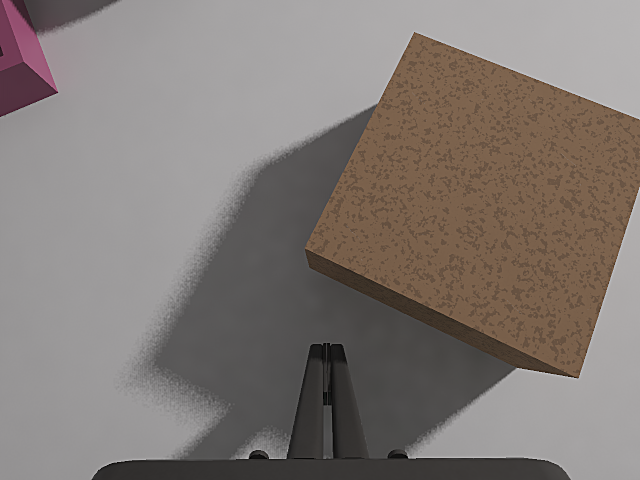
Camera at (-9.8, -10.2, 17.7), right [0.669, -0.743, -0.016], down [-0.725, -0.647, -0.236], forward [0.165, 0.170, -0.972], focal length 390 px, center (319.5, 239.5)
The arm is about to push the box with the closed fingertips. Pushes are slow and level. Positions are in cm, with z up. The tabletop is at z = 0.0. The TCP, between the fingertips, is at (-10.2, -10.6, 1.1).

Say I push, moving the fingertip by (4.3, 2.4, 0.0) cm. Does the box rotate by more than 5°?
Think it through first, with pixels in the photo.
The push goes from (326, 349) to (351, 236).
In the photo, it goes mostly up.
The center of mass is at (467, 204). Projected to the push's height, it's at (458, 211).
The push's line passes left of the center of mass.
Pushing up, left of the center of mass, turns it clockwise.
Answer: Yes

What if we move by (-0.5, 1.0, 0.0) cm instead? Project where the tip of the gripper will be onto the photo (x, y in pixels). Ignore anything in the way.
(301, 342)
